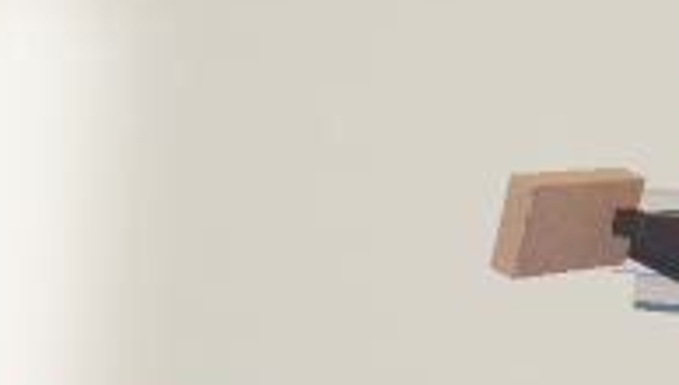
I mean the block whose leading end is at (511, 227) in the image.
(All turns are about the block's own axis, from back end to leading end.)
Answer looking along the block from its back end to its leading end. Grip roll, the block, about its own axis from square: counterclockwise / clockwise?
counterclockwise
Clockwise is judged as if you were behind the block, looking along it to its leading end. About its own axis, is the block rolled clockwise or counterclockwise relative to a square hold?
counterclockwise
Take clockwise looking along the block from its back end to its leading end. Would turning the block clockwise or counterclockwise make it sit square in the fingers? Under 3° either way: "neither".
clockwise
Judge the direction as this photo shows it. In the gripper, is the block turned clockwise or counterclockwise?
clockwise
